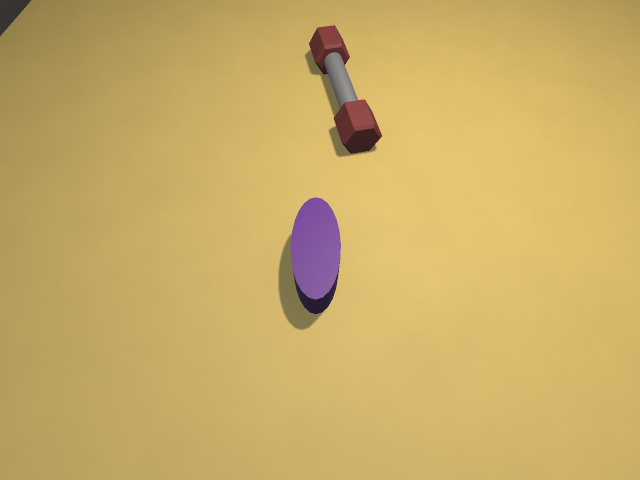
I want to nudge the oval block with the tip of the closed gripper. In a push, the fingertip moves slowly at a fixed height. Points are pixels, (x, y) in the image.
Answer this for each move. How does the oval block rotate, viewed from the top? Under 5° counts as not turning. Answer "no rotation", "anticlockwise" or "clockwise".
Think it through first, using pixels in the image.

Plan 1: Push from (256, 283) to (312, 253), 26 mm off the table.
Center of mass: (315, 254)
The line of the push goes through the center of mass.
That leaves almost no lever to turn it.
Answer: no rotation
